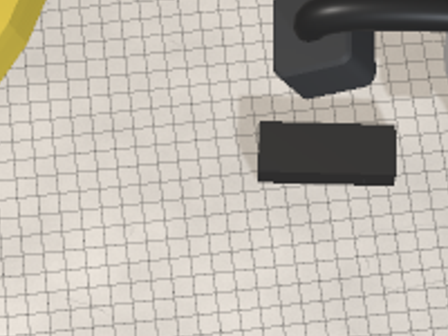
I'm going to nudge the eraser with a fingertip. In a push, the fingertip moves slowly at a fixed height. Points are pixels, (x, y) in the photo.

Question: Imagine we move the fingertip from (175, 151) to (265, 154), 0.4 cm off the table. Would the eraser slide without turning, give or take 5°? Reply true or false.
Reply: true
